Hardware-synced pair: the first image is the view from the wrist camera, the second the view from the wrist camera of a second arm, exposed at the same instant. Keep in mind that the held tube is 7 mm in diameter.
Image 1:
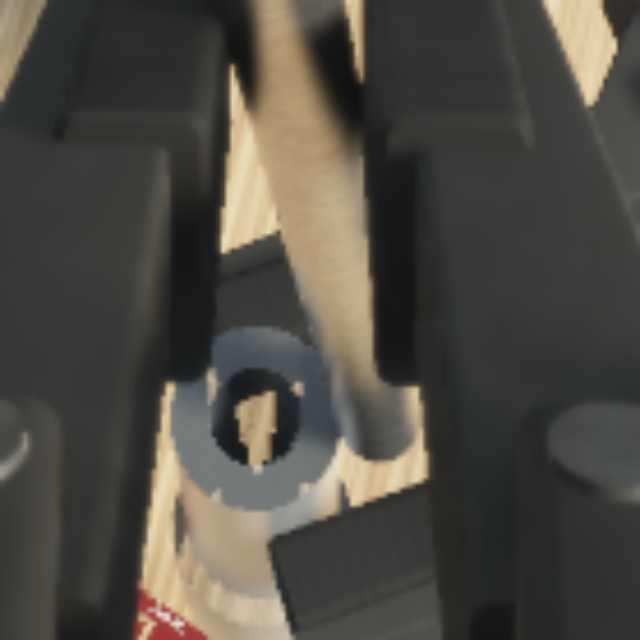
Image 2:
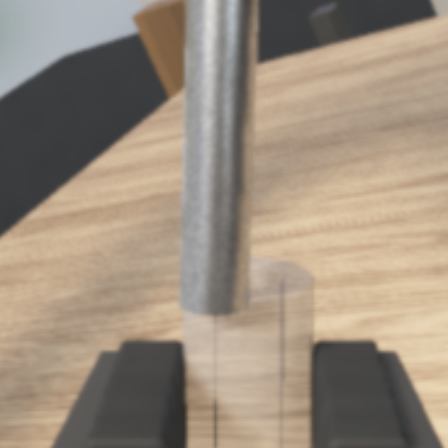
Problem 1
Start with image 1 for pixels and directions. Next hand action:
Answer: Swing the held tube's back end 5.7 degrees right, pivoting on its tip. Move the held tube 10.3 mm left. Then slide it straight in.
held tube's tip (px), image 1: [379, 417]
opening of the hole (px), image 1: [255, 416]
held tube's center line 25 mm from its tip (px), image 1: [355, 316]
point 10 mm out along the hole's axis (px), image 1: [253, 378]
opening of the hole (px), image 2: [248, 278]
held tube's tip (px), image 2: [214, 305]
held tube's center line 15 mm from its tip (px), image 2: [218, 158]
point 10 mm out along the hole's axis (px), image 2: [248, 190]
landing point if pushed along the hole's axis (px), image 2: [214, 310]
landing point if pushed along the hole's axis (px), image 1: [378, 419]
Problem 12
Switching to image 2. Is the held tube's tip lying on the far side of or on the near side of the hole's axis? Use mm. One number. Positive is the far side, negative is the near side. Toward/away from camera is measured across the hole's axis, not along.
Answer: -9.6
